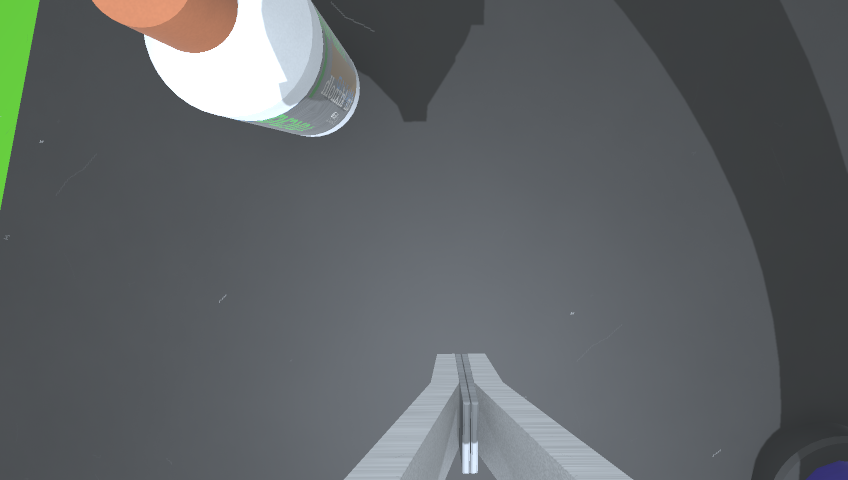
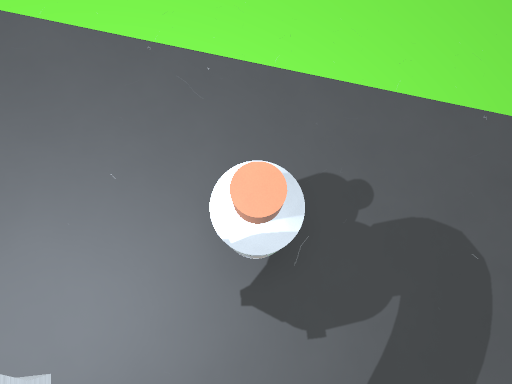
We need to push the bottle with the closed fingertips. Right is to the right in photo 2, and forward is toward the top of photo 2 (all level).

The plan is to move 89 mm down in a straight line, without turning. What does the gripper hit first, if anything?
Nothing
